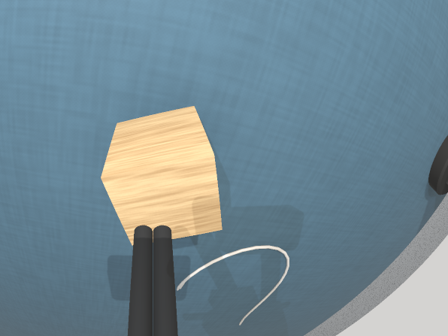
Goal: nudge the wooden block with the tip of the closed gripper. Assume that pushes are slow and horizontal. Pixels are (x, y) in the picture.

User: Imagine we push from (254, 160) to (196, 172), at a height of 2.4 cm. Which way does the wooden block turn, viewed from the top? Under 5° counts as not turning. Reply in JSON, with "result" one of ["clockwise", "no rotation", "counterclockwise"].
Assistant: {"result": "clockwise"}

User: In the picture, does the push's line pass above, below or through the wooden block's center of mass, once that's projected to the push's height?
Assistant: Below it

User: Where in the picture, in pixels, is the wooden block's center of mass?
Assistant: (165, 171)
